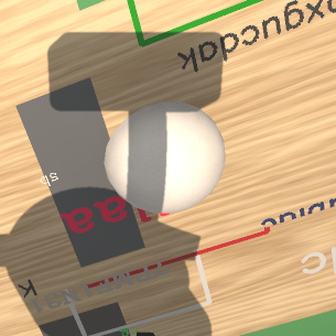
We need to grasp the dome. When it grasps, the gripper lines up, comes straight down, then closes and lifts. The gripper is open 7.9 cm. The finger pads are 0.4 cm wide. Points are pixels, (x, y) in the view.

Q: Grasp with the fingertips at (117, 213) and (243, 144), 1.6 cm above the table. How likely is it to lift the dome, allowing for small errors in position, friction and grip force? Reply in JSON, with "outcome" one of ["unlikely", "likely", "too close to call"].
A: {"outcome": "too close to call"}
